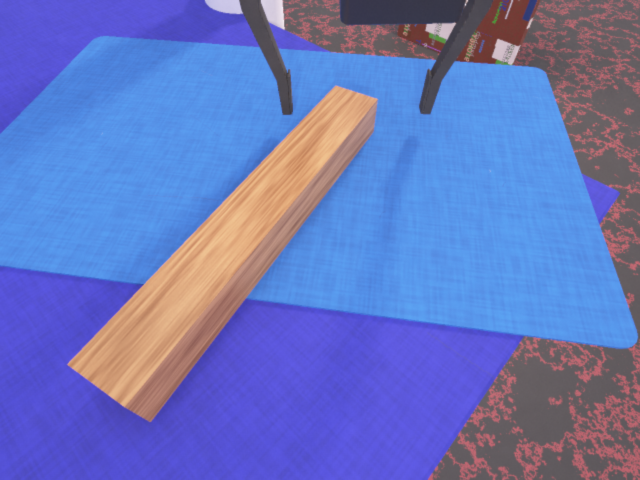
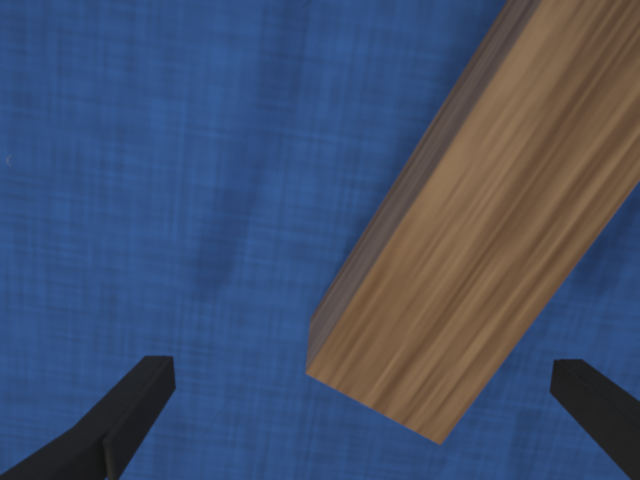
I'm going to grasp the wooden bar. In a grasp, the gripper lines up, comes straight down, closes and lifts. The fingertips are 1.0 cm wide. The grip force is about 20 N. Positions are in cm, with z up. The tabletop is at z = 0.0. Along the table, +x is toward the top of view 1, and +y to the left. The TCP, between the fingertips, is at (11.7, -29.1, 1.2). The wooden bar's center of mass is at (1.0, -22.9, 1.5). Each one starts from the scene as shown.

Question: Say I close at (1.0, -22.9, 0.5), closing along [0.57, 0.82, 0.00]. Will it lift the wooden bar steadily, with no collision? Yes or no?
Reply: Yes

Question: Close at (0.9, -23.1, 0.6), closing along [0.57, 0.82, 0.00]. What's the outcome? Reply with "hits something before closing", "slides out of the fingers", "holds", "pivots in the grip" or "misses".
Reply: holds

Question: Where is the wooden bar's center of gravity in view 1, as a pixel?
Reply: (264, 214)

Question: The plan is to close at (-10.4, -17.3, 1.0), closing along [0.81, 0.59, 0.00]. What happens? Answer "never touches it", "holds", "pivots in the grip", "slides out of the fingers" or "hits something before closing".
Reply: slides out of the fingers

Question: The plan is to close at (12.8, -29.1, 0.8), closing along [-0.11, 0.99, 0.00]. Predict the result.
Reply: A finger catches its edge, and pushes it aside.

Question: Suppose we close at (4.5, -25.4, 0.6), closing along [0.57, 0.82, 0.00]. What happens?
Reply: It's held firmly, and lifts cleanly.

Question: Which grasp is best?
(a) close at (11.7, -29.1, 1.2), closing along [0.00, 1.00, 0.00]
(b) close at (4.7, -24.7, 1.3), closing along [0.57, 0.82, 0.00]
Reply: (b)

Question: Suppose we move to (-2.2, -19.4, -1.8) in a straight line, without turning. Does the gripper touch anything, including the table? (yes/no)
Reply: yes

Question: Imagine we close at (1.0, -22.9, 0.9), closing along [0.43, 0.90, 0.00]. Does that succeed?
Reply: Yes

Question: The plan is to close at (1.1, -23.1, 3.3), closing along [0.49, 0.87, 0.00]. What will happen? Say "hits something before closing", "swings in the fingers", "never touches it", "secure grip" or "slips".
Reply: never touches it

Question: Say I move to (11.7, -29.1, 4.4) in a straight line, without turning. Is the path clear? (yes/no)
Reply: yes

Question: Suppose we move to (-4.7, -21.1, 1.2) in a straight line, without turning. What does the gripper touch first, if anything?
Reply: Nothing

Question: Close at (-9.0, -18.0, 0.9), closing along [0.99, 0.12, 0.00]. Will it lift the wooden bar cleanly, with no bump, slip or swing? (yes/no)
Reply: no

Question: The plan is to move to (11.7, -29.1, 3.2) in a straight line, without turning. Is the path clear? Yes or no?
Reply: Yes
